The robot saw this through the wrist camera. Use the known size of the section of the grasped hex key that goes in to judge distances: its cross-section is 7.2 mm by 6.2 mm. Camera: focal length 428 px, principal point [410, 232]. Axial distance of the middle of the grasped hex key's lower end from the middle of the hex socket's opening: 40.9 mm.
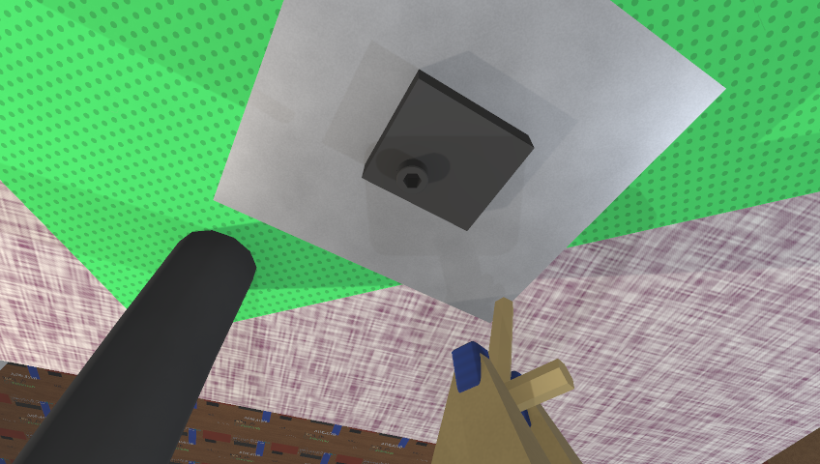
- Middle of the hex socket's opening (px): [412, 180]
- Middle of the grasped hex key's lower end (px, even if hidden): [504, 305]
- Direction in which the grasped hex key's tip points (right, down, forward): [0.24, -0.29, 0.93]
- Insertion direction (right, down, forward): [0.03, -0.58, 0.82]
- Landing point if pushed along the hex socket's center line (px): [490, 238]
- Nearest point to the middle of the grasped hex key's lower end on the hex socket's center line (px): [409, 241]
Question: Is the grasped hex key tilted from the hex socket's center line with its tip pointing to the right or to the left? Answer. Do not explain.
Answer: Right
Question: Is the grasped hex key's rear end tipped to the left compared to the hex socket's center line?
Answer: Yes
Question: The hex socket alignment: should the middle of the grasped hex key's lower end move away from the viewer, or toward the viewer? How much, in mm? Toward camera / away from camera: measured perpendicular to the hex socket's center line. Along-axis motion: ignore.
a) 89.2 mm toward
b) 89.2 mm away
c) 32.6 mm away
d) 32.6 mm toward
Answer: d
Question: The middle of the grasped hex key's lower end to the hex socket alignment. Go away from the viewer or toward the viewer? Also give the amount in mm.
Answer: Toward, 32.6 mm
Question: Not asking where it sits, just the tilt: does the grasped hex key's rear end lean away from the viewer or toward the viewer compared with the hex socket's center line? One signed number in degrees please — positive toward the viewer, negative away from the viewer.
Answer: +20
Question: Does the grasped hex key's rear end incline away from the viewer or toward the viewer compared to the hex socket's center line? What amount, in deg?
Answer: Toward, 20°
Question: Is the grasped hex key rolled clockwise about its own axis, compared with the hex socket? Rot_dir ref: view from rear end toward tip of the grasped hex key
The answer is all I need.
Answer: Yes
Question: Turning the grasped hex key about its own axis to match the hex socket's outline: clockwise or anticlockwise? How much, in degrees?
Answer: Anticlockwise, 20°
